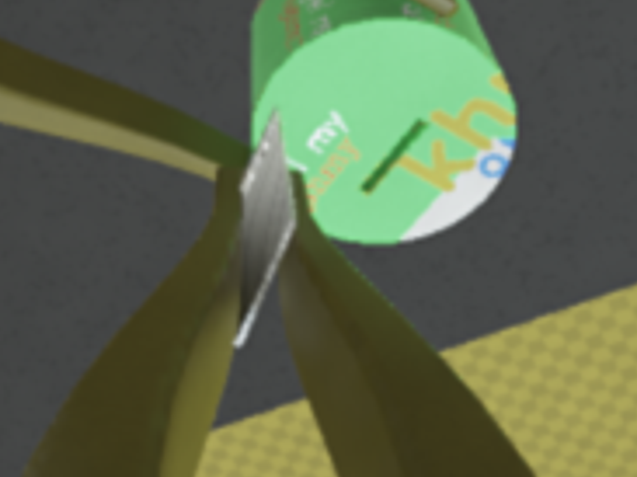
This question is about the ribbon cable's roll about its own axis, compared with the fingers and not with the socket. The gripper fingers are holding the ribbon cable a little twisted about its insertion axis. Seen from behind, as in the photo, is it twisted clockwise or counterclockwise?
Clockwise
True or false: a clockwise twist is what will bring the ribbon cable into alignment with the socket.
True
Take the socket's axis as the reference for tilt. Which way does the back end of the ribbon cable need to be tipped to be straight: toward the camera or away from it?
The back end needs to be tipped away from the camera.
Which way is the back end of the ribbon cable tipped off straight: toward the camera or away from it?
The back end is tipped toward the camera.
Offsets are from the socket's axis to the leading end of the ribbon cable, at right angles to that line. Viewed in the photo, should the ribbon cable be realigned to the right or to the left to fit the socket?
Right
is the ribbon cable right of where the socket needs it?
no
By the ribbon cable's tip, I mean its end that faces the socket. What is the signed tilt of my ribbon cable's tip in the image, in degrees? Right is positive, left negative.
-3°
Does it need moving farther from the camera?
Yes.
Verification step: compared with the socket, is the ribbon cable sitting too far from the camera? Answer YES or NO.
NO
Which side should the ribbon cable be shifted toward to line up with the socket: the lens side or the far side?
the far side
